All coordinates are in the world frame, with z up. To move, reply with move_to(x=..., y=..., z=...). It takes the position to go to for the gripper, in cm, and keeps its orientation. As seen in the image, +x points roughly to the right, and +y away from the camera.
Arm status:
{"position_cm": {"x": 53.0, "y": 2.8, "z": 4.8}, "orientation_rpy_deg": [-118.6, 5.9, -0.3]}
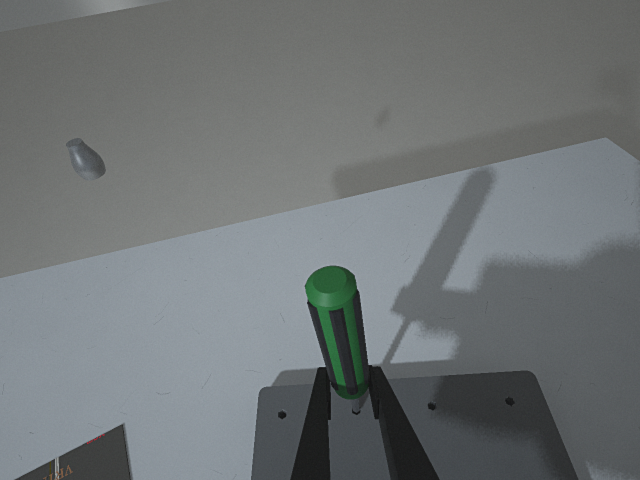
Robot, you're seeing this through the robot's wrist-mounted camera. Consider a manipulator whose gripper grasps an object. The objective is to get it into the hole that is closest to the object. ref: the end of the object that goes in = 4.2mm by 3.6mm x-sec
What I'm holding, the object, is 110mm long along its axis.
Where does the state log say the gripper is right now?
{"x": 53.0, "y": 2.8, "z": 4.8}
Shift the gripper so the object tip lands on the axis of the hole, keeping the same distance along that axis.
move_to(x=53.0, y=2.8, z=4.8)
